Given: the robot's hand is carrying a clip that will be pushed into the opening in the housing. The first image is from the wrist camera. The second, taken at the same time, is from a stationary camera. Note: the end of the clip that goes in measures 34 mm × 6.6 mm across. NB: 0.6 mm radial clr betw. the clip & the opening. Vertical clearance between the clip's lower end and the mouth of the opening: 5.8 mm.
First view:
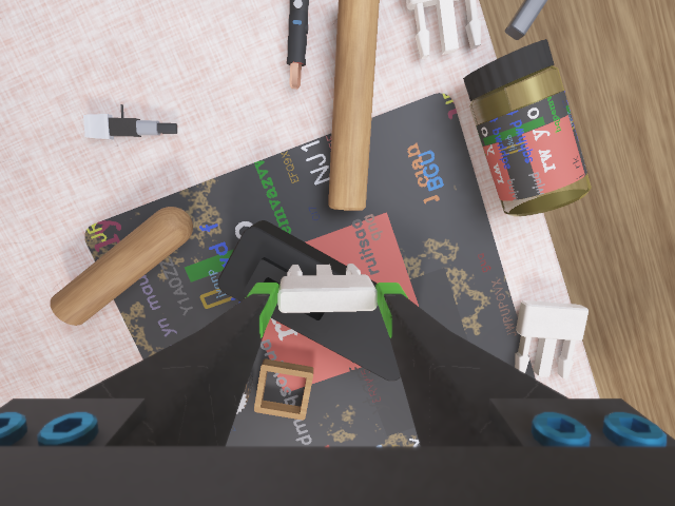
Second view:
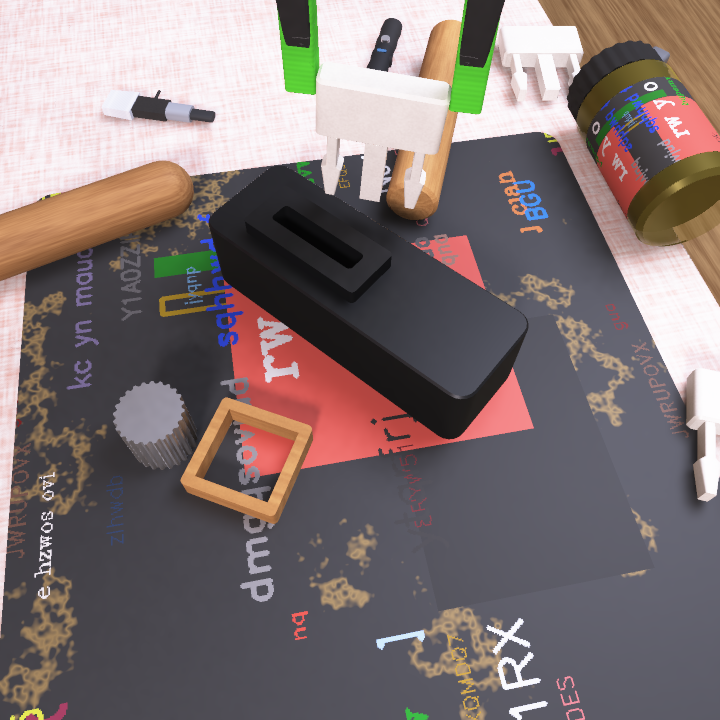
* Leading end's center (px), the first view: (323, 270)
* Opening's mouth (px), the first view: (293, 299)
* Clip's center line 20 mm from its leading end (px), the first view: (324, 281)
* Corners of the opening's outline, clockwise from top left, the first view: (266, 276), (326, 309), (319, 321), (259, 289)
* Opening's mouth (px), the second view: (316, 236)
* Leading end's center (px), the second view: (370, 194)
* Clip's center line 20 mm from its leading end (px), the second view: (376, 149)
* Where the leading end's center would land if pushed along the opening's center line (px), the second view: (370, 206)
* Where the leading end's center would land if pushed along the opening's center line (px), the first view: (323, 268)
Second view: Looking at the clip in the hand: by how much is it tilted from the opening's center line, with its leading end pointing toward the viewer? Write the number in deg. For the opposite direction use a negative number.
-2
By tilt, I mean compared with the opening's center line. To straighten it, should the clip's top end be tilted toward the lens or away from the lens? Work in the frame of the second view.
Away from the lens, 2 degrees.
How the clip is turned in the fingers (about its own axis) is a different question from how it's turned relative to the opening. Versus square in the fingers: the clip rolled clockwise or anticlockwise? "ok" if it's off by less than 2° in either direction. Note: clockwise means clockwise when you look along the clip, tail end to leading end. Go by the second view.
ok
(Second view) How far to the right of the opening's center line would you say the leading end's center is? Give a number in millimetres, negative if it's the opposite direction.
18.4
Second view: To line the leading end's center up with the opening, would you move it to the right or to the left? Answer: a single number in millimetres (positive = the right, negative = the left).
-18.4
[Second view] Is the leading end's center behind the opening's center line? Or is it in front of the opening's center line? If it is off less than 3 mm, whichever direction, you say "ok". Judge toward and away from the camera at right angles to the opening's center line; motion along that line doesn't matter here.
Behind
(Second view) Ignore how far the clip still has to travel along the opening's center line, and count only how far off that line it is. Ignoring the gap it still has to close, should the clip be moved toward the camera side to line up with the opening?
Yes
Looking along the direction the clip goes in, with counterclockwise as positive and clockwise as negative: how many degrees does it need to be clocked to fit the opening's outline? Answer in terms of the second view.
-30°
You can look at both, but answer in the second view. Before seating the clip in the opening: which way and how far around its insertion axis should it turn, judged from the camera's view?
clockwise 30°
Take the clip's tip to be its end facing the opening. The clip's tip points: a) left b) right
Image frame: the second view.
a
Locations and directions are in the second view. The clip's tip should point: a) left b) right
b
